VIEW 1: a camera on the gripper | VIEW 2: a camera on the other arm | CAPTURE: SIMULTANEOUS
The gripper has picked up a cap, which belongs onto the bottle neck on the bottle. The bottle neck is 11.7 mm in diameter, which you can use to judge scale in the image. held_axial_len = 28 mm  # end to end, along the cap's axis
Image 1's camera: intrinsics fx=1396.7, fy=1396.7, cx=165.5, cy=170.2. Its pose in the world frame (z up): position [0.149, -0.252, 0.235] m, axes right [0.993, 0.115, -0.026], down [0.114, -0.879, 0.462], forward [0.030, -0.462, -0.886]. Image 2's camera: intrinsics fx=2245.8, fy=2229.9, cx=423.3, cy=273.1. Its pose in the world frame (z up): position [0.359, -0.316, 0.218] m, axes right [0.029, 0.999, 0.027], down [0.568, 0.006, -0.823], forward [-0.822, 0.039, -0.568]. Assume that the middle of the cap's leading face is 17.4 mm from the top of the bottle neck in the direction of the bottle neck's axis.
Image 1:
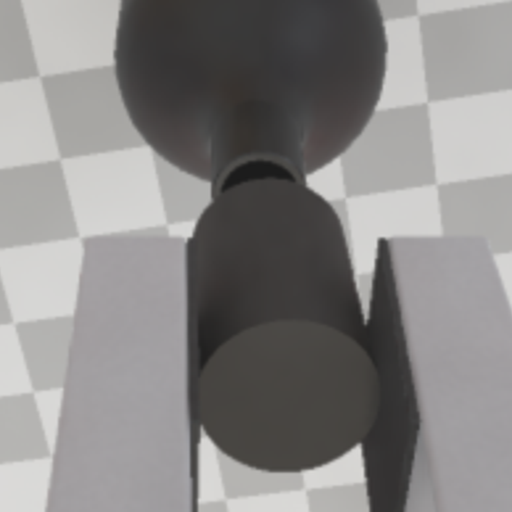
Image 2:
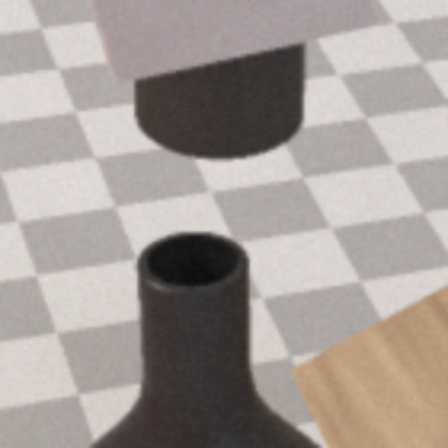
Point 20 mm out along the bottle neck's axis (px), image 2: [186, 94]
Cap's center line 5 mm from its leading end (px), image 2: [219, 72]
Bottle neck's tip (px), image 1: [259, 195]
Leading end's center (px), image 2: [219, 116]
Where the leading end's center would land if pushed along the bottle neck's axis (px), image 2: [223, 260]
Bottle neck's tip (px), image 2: [193, 260]
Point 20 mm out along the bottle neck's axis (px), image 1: [265, 283]
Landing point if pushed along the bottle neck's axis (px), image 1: [262, 172]
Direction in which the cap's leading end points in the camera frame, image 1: [0.00, -0.44, 0.90]
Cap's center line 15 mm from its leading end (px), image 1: [277, 320]
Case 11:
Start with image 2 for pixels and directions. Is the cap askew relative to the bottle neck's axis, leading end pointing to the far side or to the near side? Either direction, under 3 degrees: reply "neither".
neither
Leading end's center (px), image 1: [267, 246]
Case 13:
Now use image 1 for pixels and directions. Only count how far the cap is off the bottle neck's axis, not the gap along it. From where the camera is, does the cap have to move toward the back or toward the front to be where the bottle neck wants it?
back
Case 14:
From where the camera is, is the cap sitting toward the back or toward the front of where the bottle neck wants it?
front
